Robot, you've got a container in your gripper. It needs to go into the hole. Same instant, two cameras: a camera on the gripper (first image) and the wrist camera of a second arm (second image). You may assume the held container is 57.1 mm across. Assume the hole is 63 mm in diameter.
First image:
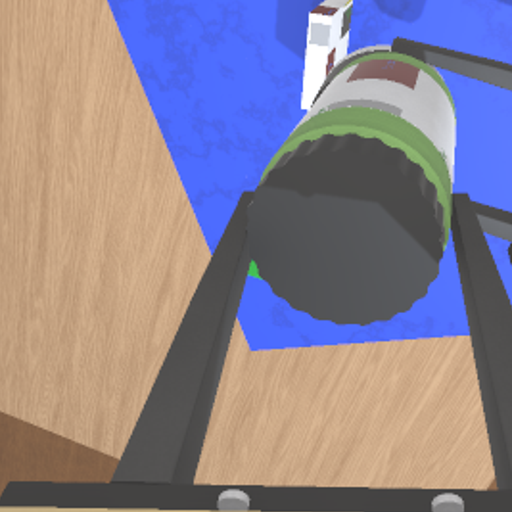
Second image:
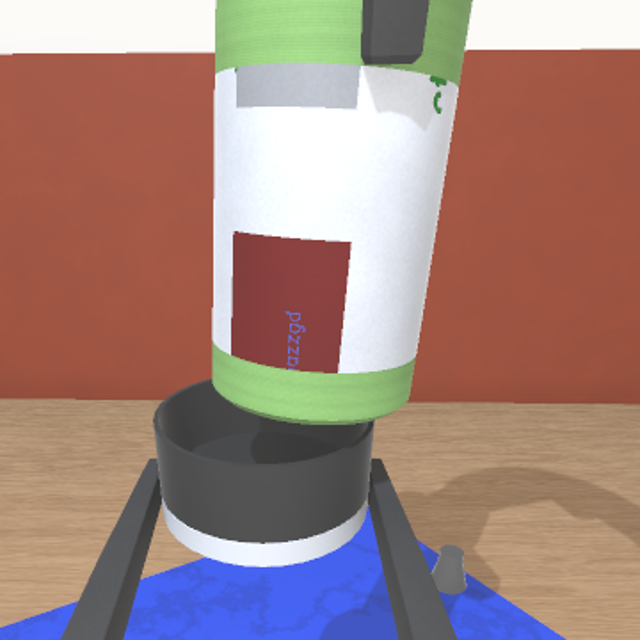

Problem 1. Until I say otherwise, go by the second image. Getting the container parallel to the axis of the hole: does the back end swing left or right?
Left
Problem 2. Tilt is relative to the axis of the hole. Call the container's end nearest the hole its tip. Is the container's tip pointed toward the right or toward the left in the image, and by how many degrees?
Toward the left, 3°
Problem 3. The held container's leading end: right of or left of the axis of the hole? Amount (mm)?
13.6 mm right
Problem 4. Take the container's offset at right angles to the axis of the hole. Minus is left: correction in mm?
-13.6 mm
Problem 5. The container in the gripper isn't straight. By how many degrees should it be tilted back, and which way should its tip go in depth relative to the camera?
3°, tip away from the camera
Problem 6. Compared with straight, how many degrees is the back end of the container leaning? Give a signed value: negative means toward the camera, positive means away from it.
+3°
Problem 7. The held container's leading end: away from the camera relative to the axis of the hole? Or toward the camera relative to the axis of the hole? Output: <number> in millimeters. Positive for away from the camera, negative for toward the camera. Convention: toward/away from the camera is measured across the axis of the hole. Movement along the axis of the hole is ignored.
-1.1
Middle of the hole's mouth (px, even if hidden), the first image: [377, 136]
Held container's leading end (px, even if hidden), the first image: [388, 117]
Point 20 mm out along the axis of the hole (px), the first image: [373, 156]
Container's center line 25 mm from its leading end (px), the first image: [381, 137]
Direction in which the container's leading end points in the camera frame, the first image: [0.16, -0.40, 0.90]
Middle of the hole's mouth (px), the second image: [264, 411]
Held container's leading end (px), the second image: [310, 389]
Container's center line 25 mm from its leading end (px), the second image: [317, 303]
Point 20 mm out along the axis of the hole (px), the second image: [263, 348]
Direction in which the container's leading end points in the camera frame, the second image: [-0.05, 0.91, 0.41]
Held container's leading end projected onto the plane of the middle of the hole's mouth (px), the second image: [309, 413]
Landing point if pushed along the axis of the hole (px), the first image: [390, 111]
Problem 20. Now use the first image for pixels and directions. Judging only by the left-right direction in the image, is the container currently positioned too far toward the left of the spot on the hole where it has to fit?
No
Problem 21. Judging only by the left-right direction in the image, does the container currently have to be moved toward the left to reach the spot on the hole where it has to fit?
Yes
